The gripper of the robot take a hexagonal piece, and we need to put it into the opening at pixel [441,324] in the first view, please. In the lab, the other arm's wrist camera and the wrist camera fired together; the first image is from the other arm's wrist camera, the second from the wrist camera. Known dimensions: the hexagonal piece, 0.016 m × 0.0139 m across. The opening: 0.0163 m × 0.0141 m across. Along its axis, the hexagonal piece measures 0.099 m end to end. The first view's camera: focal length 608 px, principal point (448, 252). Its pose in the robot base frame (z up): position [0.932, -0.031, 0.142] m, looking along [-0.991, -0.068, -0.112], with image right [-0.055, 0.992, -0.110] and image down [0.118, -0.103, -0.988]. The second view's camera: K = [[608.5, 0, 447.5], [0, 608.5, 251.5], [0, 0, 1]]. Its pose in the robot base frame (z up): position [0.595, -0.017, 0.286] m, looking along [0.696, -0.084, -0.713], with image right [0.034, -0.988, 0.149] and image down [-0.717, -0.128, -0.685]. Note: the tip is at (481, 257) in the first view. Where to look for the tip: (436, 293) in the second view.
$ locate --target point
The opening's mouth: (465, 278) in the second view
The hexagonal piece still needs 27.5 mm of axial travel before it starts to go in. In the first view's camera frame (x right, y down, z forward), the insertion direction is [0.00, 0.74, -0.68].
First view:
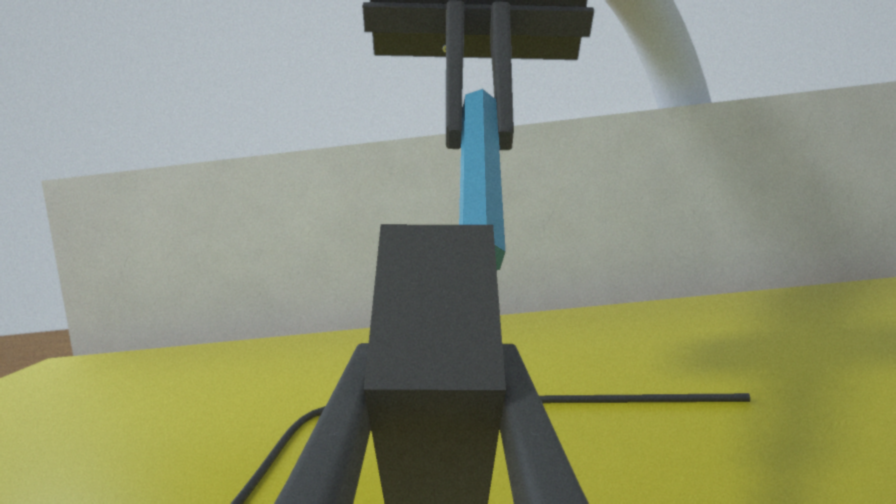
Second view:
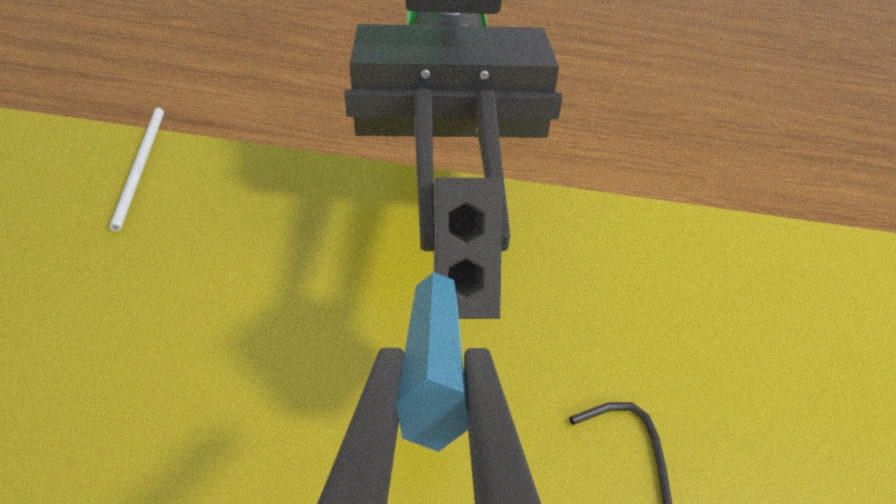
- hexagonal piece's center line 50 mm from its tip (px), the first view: (480, 168)
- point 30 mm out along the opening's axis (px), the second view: (471, 289)
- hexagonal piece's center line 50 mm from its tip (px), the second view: (435, 337)
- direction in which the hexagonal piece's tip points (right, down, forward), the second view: [-0.01, -0.18, 0.98]
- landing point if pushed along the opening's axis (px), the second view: (434, 282)
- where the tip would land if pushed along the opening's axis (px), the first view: (485, 328)

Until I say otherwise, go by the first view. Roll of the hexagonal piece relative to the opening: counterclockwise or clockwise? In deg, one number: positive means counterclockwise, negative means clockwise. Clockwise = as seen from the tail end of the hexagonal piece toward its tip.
+9

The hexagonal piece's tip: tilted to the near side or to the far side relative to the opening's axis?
near side

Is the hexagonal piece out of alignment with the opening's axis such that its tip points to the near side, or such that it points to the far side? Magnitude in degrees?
near side, 5 degrees

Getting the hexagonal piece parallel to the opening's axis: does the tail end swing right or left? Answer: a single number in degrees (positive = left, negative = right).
+2

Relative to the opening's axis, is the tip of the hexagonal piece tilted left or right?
left

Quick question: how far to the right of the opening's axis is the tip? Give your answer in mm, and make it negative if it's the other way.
+13

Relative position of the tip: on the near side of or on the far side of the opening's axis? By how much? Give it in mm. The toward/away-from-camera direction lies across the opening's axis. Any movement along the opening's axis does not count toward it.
far side, 2 mm

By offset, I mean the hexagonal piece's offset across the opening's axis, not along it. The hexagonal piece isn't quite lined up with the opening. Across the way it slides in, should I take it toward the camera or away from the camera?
toward
